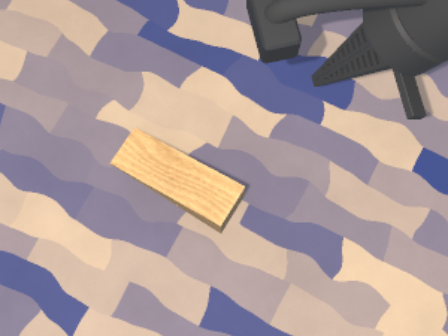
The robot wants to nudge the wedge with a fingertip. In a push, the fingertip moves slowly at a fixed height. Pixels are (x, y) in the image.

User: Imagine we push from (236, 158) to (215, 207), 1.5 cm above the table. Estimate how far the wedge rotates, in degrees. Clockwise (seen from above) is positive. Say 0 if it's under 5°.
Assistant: 24
